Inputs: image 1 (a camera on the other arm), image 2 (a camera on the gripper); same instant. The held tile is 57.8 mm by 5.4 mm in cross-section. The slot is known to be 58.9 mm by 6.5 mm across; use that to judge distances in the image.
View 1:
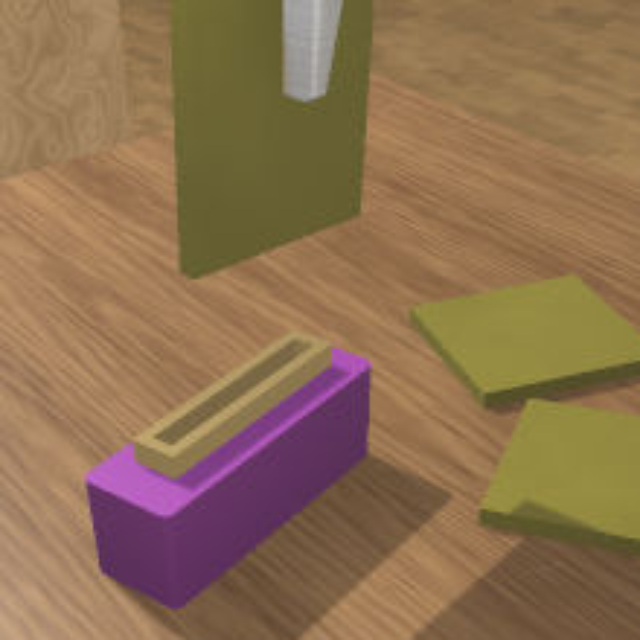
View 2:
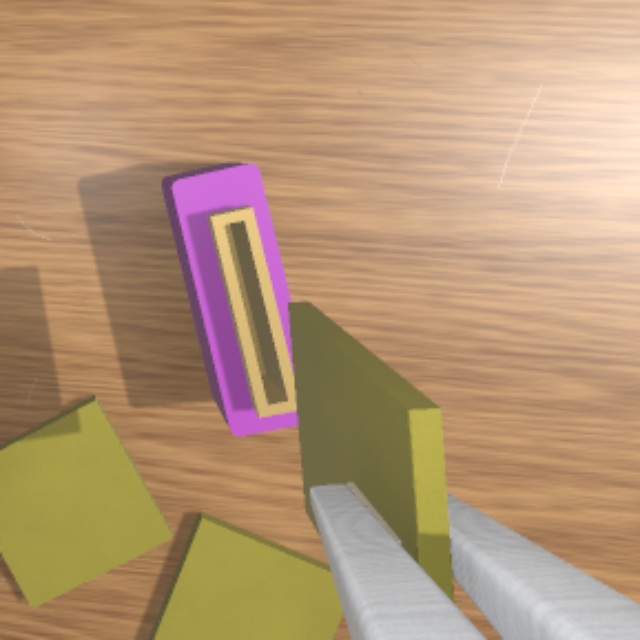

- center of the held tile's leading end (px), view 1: (274, 243)
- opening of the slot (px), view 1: (236, 389)
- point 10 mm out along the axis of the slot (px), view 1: (235, 354)
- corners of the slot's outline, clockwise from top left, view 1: (152, 437), (295, 338), (314, 345), (171, 445)
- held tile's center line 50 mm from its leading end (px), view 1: (277, 17)
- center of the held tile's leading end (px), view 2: (306, 407)
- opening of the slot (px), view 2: (256, 312)
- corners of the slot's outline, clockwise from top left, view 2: (224, 224), (244, 220), (288, 401), (267, 405)
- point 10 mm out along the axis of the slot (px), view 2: (265, 320)
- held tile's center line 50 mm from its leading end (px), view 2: (404, 530)
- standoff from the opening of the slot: 3.2 cm
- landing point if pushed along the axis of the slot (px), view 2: (271, 366)
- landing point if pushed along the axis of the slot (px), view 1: (276, 359)
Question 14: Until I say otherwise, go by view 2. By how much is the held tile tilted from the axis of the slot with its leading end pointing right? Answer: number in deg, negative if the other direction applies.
-1
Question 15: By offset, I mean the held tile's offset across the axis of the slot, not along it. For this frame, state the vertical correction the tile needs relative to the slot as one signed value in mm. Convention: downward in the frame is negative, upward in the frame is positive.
+17 mm
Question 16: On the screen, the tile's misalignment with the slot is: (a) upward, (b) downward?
(b) downward
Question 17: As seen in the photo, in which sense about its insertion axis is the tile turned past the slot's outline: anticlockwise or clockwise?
clockwise
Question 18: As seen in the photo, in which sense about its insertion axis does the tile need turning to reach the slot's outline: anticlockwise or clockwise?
anticlockwise
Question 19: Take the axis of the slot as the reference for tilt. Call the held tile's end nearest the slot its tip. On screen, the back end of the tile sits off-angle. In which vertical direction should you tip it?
Up
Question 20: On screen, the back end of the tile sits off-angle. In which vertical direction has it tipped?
Down
